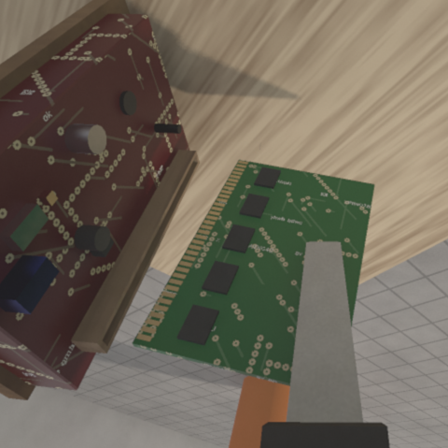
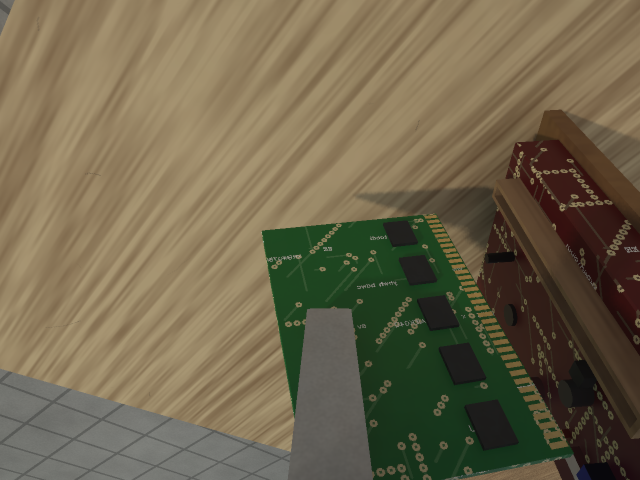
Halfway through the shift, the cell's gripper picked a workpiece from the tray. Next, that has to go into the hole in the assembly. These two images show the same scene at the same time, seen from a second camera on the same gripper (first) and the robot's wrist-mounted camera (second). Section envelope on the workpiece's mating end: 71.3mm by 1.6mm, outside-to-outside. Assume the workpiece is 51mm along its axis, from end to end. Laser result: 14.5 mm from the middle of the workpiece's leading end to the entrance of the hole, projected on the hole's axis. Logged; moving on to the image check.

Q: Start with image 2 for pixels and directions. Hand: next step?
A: Swing the workpiece's back end 3° toward the top of the picture and 7° away from the viewer, pivoting on its leading end. Move the workpiece 5.7 mm toward the top of the picture and 1.8 mm toward the viewer. Then slide it straight in.

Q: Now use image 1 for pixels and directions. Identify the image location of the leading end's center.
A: (197, 233)

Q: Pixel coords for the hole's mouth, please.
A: (160, 232)

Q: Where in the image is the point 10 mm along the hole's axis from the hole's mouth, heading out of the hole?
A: (190, 234)

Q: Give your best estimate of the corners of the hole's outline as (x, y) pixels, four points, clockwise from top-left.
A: (195, 155), (198, 162), (107, 346), (102, 340)

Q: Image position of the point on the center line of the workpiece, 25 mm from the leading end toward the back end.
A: (275, 249)

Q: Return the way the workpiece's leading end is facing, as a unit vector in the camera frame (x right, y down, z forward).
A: [-0.98, -0.18, 0.12]

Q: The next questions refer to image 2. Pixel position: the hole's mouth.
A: (549, 281)

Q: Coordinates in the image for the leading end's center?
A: (489, 310)

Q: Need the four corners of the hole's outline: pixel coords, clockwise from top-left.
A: (497, 186), (637, 419), (629, 428), (494, 195)

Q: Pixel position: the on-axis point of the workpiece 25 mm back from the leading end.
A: (390, 323)

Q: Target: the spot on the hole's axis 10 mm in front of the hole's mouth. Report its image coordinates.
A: (508, 284)

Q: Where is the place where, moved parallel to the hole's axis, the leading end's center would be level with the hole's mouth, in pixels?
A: (548, 305)

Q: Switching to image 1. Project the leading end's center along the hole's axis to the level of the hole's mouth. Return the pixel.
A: (151, 229)
